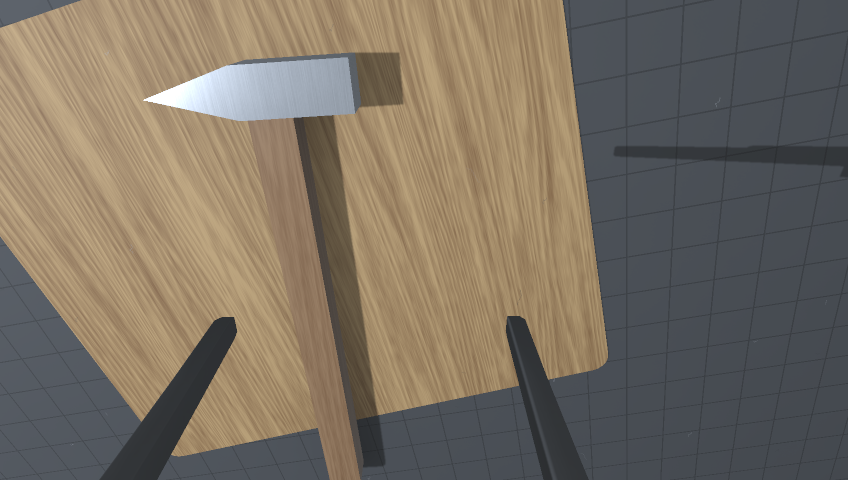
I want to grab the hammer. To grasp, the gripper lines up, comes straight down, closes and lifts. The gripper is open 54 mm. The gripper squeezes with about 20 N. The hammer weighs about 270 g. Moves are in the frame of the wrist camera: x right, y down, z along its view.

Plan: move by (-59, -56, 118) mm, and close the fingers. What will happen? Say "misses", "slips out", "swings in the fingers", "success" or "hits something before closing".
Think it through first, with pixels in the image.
Open fingertips: (210, 153) and (330, 153)
Their height above the table: 6 mm
Way in: clear.
The fingers overlap it by 10 mm from their tips.
Width at the pads: 18 mm
Once gripped, the pads press on it head-on.
Weight: about 270 g
Center of mass: (283, 135), 9 mm horizontally from the middle of where it's gripped
The pads can hold that.
Answer: success
